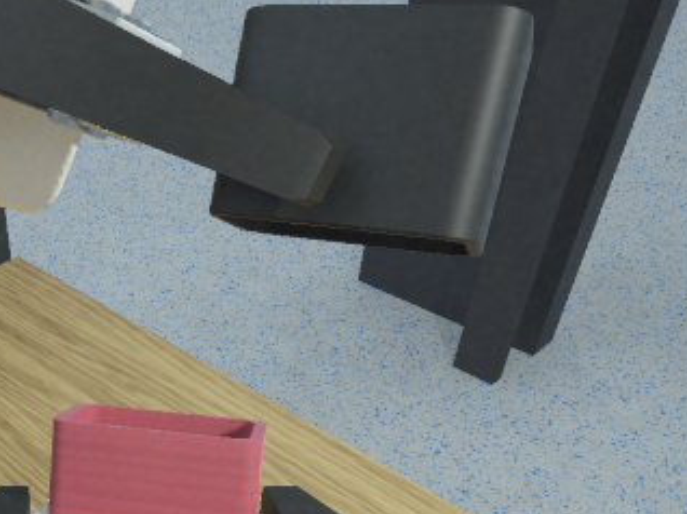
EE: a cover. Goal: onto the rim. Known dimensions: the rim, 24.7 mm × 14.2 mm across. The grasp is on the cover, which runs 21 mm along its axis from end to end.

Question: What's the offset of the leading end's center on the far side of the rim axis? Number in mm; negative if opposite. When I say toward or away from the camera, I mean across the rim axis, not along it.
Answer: -1

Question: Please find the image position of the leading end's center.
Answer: (343,236)

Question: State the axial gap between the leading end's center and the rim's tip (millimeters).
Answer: 23

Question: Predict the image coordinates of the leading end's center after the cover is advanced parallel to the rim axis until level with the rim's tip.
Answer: (317,437)

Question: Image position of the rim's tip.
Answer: (162,420)

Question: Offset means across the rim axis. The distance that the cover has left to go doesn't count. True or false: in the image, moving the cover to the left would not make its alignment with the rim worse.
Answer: True

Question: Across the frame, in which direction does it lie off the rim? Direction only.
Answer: right

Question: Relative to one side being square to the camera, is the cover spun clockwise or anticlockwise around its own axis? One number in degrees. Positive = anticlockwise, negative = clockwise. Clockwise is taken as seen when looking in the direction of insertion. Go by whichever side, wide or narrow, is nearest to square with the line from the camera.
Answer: -11

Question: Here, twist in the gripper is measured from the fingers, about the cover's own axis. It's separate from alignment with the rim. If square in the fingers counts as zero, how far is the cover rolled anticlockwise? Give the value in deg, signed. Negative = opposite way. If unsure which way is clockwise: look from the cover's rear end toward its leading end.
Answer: 15

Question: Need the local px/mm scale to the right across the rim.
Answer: 8.2

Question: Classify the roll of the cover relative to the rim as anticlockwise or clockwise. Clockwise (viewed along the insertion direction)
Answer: clockwise

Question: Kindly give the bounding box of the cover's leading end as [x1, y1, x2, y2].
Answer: [199, 211, 482, 260]

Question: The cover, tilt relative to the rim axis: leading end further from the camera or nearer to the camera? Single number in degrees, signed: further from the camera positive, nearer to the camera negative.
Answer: -3

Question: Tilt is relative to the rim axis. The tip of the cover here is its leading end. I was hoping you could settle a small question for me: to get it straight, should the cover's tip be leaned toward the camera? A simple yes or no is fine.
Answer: No

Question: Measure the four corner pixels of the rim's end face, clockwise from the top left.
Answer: (49,419), (78,402), (268,421), (262,442)
